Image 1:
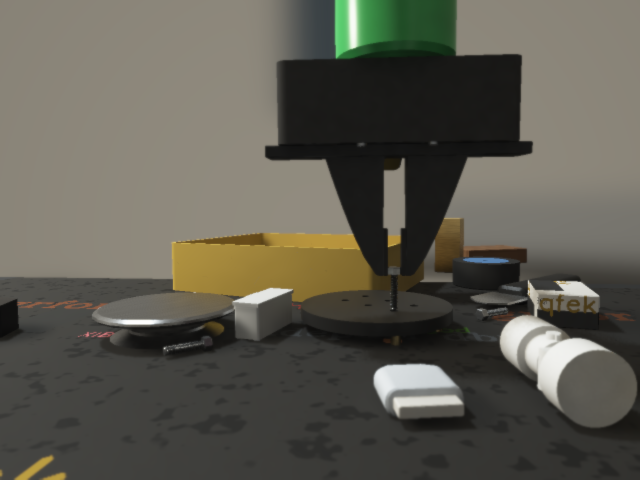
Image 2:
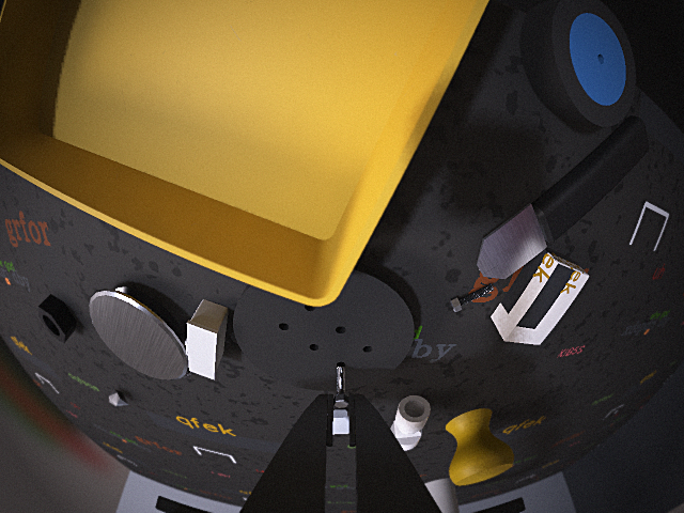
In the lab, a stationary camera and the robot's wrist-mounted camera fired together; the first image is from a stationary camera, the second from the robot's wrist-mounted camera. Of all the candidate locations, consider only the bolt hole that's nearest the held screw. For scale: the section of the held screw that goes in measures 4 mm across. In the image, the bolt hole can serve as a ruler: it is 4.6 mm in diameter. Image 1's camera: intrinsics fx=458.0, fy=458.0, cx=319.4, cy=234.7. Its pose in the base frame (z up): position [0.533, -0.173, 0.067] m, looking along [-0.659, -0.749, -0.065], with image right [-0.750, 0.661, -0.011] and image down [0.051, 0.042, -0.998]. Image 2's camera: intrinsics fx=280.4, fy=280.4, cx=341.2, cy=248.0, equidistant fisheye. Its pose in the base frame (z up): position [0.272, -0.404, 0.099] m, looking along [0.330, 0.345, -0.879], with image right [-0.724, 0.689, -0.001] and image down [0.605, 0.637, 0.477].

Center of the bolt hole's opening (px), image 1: (394, 310)
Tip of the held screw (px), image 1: (394, 308)
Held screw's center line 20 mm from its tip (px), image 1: (394, 269)
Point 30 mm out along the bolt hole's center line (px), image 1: (394, 252)
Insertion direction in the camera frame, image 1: [0.01, 1.00, 0.07]
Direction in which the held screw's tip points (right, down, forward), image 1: [-0.01, 1.00, 0.02]
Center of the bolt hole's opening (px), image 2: (341, 364)
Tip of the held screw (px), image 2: (340, 368)
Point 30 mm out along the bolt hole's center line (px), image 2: (340, 418)
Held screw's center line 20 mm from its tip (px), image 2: (341, 402)
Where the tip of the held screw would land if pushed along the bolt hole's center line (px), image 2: (340, 366)
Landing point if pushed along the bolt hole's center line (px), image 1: (394, 311)
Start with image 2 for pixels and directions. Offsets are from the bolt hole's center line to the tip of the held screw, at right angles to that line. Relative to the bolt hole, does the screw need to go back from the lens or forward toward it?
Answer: Forward toward the lens, 1.5 mm.
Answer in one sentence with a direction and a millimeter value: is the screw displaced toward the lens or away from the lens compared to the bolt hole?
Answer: It is displaced 1.5 mm away from the lens.
